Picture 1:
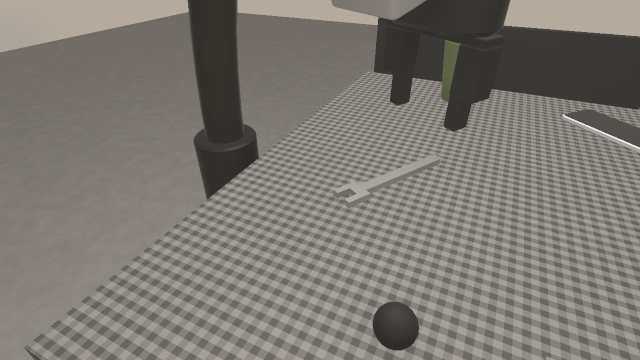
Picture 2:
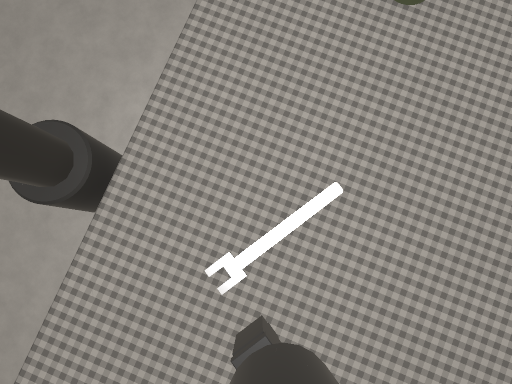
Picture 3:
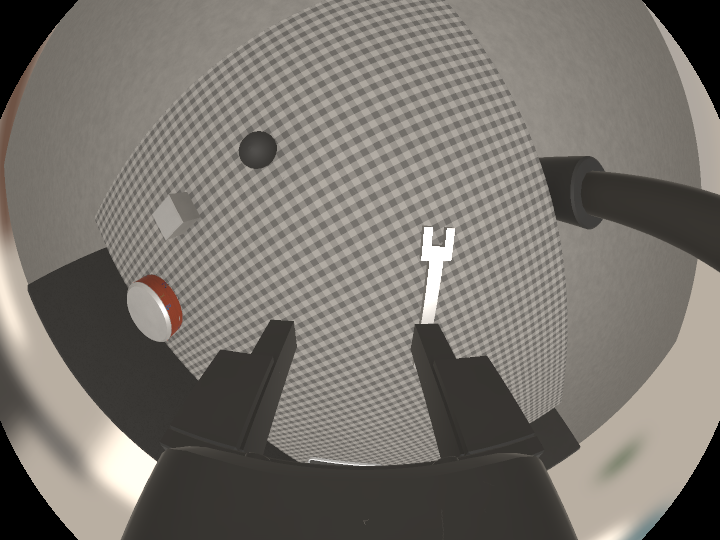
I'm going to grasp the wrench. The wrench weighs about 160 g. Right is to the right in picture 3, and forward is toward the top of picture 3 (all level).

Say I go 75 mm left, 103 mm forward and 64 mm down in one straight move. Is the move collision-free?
Yes
